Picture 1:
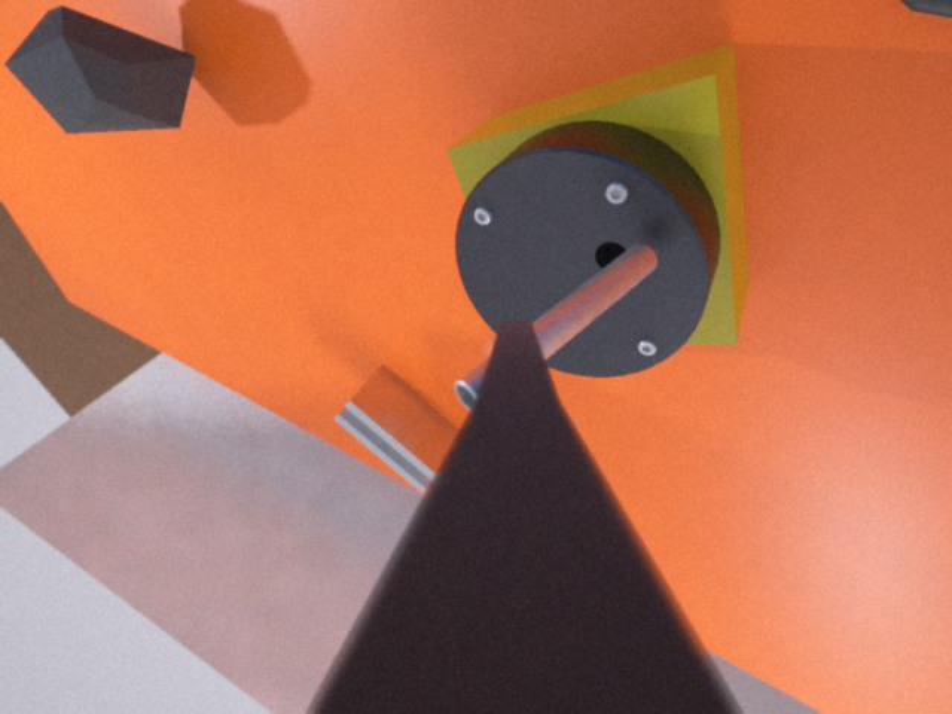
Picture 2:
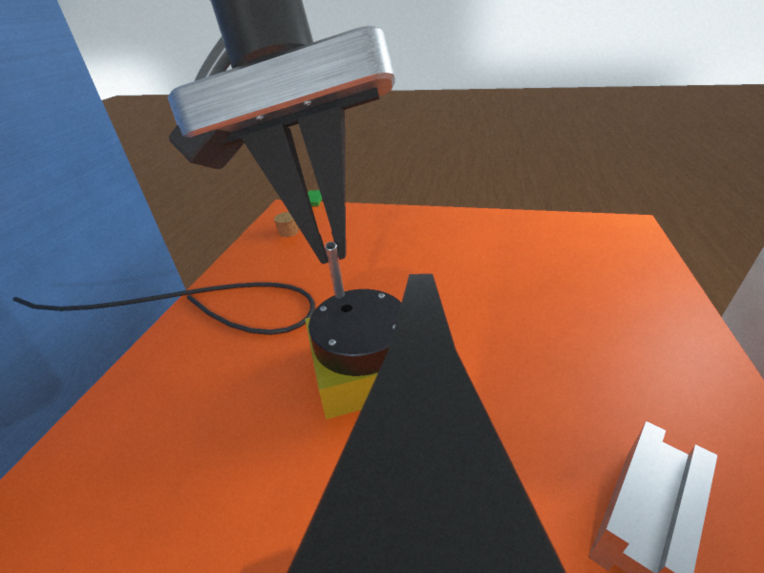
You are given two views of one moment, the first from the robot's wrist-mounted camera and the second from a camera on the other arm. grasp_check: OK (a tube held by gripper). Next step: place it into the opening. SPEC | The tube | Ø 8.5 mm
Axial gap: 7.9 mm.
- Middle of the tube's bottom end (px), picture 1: (642, 258)
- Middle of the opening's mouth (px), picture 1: (611, 257)
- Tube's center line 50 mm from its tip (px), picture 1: (516, 359)
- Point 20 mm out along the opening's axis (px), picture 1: (590, 294)
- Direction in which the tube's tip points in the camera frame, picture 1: [0.72, -0.54, 0.43]
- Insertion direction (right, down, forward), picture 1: [0.47, -0.62, 0.63]
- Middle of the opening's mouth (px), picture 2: (346, 308)
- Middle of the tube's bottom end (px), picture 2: (339, 294)
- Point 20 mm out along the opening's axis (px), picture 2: (343, 289)
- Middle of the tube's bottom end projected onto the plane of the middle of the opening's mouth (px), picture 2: (340, 301)
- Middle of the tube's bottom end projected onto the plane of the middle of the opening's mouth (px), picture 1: (649, 244)
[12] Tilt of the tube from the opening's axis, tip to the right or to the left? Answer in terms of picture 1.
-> Right
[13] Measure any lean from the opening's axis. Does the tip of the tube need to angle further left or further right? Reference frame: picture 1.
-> Further left
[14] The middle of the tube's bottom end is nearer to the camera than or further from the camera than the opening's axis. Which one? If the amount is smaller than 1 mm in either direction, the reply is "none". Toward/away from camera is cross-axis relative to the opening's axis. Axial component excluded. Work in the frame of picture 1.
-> Nearer
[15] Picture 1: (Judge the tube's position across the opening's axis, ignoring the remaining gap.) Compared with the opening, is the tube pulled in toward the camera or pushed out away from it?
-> Pulled in
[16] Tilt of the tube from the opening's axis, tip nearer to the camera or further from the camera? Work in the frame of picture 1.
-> Nearer
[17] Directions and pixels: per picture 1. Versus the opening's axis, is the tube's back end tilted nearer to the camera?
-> No
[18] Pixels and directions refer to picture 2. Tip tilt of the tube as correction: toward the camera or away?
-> As correction, the tip should be tilted 19° toward the camera.
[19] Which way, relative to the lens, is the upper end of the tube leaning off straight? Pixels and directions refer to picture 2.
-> Toward the lens
